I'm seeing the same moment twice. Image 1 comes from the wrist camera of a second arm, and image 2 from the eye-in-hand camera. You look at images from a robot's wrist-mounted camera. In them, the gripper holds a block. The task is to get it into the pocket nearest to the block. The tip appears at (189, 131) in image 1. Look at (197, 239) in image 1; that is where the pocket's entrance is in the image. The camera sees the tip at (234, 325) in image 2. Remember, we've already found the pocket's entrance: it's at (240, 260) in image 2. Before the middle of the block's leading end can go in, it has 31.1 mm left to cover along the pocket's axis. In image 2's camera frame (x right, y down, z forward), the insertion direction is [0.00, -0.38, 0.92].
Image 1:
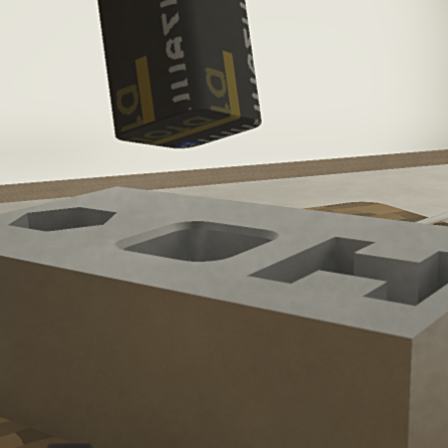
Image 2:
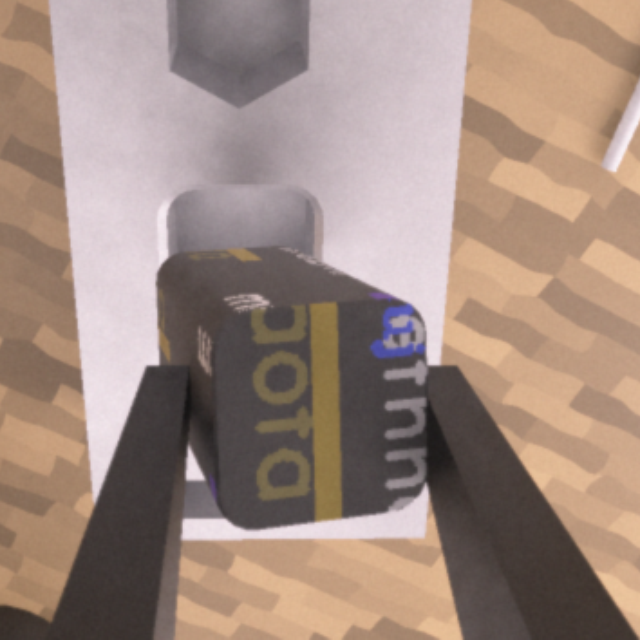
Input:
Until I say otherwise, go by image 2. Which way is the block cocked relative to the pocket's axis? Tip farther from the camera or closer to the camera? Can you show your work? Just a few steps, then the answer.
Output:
Tip at (234, 325)
50 mm back along its center line: (301, 392)
If it were straight, that would be at (231, 481)
The difference has a component of 76.5 px closer to the camera
At about 5.25 px/mm, that's 76.5 / 5.25 = 14.6 mm
Its rear end leans asin(14.6 / 50) = 17° that way, so its tip points farther from the camera
=> farther
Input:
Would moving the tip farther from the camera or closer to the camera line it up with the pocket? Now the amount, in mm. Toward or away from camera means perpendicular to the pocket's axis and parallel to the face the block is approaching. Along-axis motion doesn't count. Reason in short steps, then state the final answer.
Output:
Image 2: tip at (234, 325), pocket at (240, 260)
Image 1: tip at (189, 131), pocket at (197, 239)
Let g be the gap along the axis, d the offset away from image 2's camera, and s the offset to the right in image 2
s ≈ -1.3 mm
In image 2 it looks 13.5 mm out along the axis: 0.43 g + 0.9 d + 0.01 s = 13.5
In image 1 it looks 29.9 mm out along the axis: 0.97 g - 0.16 d + 0.19 s = 29.9
Solving: g = 31.1 mm, d = 0.2 mm
=> closer, 0.2 mm
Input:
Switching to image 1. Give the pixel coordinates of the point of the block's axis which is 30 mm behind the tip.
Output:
(175, 25)
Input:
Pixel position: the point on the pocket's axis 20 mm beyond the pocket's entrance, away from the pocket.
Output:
(194, 170)
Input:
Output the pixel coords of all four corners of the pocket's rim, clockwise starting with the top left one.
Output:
(110, 245), (188, 220), (282, 233), (209, 262)
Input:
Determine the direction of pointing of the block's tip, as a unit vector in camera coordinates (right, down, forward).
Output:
[0.14, 0.99, -0.03]
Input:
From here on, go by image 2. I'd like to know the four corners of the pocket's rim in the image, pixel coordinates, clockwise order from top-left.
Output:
(164, 192), (316, 191), (312, 324), (170, 325)
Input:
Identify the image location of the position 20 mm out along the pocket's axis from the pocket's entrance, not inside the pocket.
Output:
(240, 299)
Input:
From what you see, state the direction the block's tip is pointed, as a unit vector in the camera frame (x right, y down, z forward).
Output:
[-0.22, -0.09, 0.97]
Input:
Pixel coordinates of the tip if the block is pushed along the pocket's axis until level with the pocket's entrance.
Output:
(235, 260)
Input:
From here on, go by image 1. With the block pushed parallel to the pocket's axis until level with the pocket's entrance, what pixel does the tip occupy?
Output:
(195, 240)
